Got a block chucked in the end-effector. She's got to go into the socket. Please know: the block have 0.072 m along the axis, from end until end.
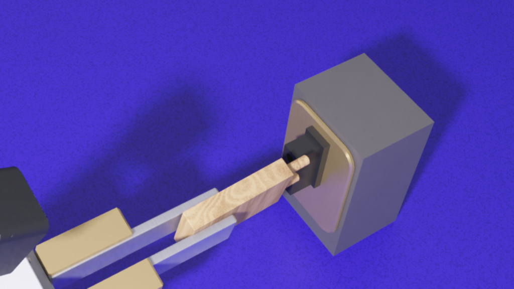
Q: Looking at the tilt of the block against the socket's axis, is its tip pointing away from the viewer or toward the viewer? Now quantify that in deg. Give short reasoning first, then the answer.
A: Tip at [302, 167]
50 mm back along its center line: [222, 212]
If it were straight, that would be at [220, 209]
The difference has a component of 0.2 px toward the viewer
At about 0.72 px/mm, that's 0.2 / 0.72 = 0.3 mm
Its rear end leans asin(0.3 / 50) = 0° that way
Answer: 0 degrees
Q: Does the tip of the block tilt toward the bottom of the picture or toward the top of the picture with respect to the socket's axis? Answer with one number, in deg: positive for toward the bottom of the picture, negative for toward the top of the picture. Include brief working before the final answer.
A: Tip at [302, 167]
50 mm back along its center line: [222, 212]
If it were straight, that would be at [220, 209]
The difference has a component of 3.9 px toward the bottom of the picture
At about 2.06 px/mm, that's 3.9 / 2.06 = 1.9 mm
Its rear end leans asin(1.9 / 50) = 2° that way, so its tip points toward the top of the picture
Answer: -2
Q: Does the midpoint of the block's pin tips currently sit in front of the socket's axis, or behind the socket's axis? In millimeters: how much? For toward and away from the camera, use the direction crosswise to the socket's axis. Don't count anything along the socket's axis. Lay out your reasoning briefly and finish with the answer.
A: Tip at [302, 167], socket at [287, 170]
Gap along the axis ≈ 0.3 mm
Pushed straight in, it lands at [302, 167]
Its miss has a component of 14.8 px toward the viewer
Scale that way ≈ 0.85 px/mm
Offset = 14.8 / 0.85 = 17.4 mm
Answer: 17.4 mm in front
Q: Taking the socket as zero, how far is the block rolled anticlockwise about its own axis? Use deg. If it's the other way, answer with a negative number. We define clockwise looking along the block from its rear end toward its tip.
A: -13
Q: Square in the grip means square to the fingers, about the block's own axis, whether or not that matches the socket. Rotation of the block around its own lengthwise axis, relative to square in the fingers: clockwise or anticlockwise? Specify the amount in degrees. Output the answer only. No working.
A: 0 degrees
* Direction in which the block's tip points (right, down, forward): [0.80, -0.43, 0.42]
